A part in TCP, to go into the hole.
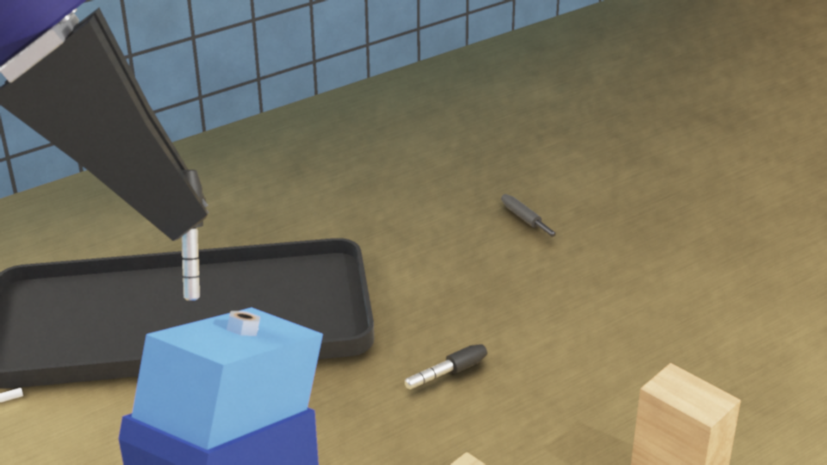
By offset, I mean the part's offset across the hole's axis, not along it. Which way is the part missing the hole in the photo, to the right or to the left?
It's missing it to the left.
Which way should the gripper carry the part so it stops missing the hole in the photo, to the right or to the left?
It should carry it to the right.
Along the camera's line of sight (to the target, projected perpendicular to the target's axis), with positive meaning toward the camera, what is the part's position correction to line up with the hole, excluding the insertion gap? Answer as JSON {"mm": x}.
{"mm": -2}
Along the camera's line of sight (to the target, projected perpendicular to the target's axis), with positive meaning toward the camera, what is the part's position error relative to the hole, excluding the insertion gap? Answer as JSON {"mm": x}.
{"mm": 2}
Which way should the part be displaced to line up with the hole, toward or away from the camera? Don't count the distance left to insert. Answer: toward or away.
away
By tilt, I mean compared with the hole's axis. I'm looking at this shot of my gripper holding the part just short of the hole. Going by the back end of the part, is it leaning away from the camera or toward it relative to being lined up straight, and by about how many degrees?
Away from the camera, 6°
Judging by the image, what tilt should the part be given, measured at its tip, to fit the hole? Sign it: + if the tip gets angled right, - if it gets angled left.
-12°
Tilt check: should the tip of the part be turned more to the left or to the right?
left
